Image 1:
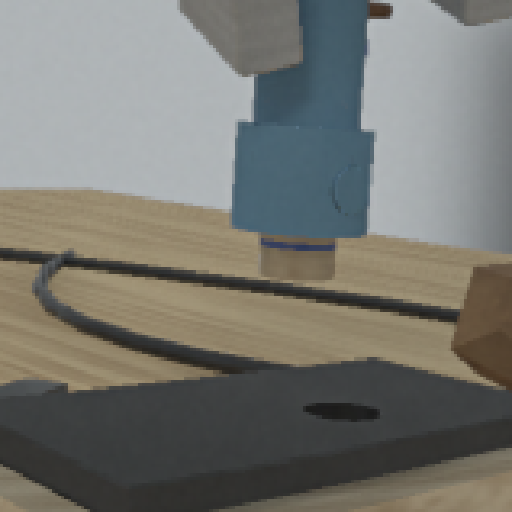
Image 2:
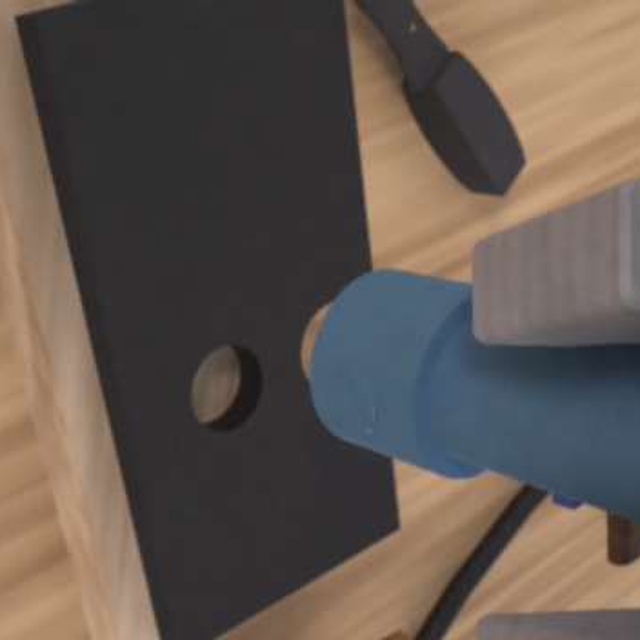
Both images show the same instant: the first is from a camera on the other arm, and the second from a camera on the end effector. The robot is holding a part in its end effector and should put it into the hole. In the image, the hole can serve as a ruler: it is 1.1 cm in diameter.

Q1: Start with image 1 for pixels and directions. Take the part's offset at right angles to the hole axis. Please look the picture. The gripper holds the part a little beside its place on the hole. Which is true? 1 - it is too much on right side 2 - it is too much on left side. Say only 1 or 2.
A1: 2
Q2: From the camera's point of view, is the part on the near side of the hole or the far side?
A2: The near side.
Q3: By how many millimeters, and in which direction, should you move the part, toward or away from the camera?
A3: 5 mm away from the camera
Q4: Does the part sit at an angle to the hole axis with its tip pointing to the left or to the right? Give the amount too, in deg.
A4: 0 degrees
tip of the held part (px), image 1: [295, 276]
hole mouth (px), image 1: [342, 411]
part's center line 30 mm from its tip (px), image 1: [311, 48]
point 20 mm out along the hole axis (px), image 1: [353, 267]
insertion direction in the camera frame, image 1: [-0.07, 1.00, 0.05]
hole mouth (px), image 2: [227, 388]
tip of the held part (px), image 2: [335, 345]
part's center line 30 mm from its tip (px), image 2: [573, 412]
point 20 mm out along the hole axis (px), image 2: [340, 429]
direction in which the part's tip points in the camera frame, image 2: [-0.58, -0.28, 0.77]
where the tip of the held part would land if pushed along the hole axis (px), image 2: [226, 315]
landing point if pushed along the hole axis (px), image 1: [286, 415]
